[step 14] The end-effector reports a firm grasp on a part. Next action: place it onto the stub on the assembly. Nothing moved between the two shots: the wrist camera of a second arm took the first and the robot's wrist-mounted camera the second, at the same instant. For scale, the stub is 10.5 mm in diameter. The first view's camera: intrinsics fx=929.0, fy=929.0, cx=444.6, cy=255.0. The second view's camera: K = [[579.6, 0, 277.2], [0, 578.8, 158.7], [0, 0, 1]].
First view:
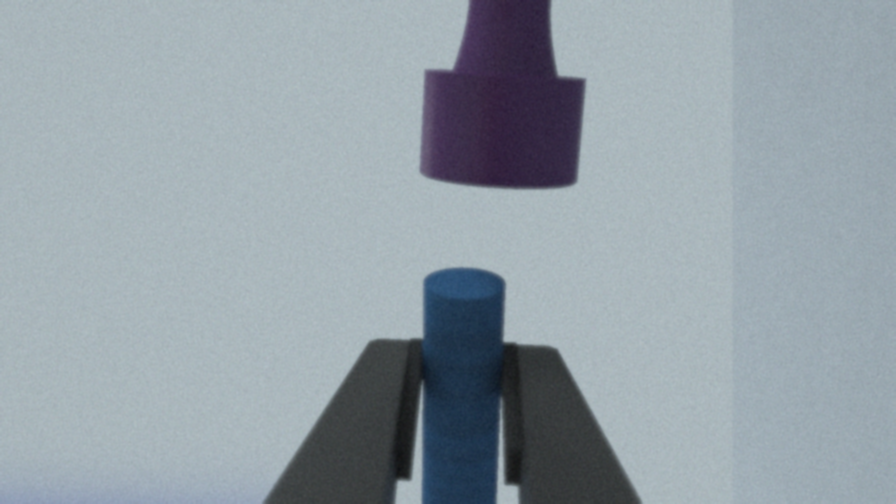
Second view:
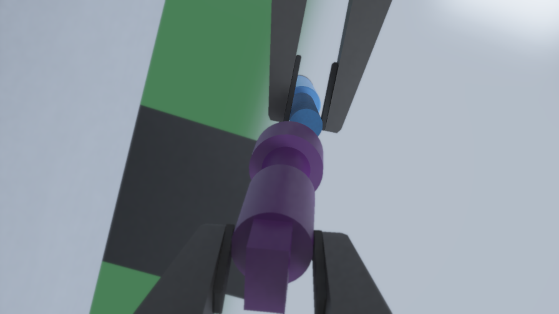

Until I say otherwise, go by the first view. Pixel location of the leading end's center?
(498, 177)
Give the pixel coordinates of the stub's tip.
(464, 282)
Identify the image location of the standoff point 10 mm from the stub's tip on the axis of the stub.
(466, 207)
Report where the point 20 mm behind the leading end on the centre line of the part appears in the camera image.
(508, 19)
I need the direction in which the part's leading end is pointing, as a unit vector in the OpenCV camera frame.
[-0.06, 0.97, 0.22]
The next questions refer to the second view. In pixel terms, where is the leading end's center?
(288, 154)
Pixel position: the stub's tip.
(305, 125)
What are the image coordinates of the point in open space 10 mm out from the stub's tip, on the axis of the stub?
(307, 130)
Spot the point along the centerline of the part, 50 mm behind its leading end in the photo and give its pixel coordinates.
(275, 229)
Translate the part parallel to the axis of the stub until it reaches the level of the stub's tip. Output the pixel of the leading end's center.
(288, 146)
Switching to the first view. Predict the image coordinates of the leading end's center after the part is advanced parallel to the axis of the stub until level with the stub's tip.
(495, 261)
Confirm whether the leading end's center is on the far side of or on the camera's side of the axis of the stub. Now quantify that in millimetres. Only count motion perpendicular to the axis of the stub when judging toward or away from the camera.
Far side, 7.8 mm
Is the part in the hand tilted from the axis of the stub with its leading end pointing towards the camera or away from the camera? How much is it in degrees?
Towards, 8 degrees
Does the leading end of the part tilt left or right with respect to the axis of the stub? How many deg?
Left, 2 degrees
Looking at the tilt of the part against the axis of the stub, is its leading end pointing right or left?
Left
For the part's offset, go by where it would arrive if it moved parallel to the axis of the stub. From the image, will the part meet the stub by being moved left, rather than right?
Yes
